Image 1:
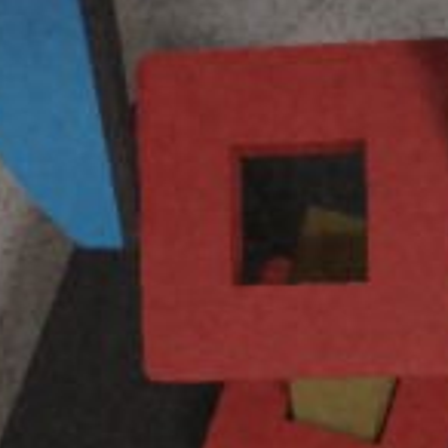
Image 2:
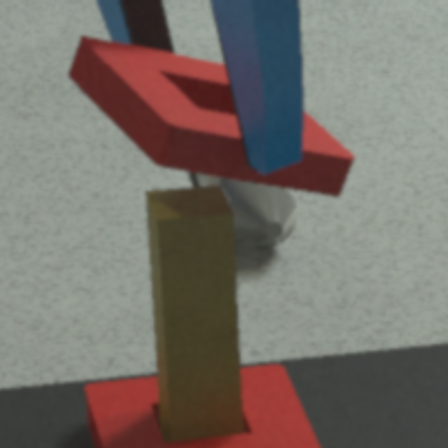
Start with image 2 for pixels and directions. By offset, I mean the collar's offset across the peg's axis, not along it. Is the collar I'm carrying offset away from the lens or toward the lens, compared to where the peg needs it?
It's offset toward the lens.
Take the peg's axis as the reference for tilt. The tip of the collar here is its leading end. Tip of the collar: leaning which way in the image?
Left
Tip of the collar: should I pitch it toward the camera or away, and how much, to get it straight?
Away, 4°
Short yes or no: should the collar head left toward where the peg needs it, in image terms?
Yes
